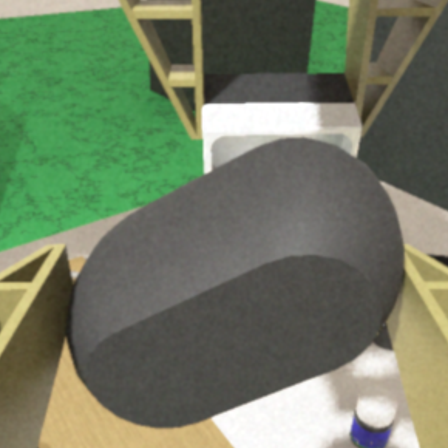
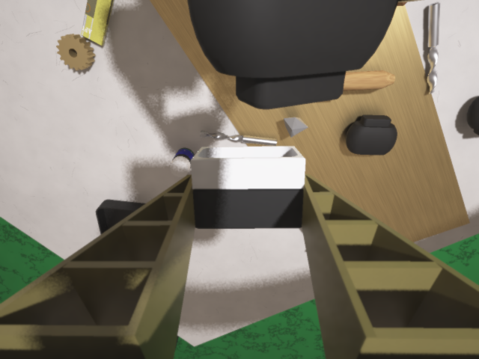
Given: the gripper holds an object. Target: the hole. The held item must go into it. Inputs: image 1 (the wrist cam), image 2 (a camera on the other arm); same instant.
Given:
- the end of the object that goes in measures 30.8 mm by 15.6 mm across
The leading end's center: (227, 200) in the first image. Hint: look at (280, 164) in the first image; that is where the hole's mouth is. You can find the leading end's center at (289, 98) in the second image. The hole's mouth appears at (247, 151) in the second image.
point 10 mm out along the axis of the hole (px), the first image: (284, 193)
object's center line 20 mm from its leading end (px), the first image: (227, 256)
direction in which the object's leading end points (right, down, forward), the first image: [-0.01, -0.58, 0.82]
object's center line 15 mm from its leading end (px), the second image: (294, 42)
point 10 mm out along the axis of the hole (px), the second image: (247, 121)
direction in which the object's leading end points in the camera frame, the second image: [-0.01, 0.87, 0.50]
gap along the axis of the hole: 17 mm
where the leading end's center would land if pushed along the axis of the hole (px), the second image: (287, 154)
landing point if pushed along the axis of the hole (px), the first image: (225, 149)

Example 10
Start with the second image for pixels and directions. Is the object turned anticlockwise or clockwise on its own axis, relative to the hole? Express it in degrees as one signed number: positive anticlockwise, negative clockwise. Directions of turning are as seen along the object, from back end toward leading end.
+29.9

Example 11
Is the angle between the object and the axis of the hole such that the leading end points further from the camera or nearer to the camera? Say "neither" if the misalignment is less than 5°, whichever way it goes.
further

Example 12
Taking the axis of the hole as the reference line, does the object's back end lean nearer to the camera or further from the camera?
nearer

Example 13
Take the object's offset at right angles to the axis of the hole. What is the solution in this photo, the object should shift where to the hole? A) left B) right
A

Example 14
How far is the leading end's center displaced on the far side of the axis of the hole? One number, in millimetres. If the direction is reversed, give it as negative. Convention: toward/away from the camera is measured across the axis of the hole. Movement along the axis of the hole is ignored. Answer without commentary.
-4

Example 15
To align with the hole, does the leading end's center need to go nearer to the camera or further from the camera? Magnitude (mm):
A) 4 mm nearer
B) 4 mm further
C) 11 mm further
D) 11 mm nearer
B

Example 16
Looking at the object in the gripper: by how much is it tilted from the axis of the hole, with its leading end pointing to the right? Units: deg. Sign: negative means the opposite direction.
-2.7

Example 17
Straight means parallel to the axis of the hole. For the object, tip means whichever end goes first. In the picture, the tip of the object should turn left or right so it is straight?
right

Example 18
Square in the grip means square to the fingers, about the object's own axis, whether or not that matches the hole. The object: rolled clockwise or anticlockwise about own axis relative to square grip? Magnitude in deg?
29.9° anticlockwise

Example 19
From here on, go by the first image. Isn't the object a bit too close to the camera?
Yes

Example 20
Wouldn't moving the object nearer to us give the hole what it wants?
No

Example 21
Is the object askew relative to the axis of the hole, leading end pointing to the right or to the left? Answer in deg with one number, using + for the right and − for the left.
+0.4

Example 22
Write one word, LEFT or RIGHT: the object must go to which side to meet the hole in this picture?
RIGHT
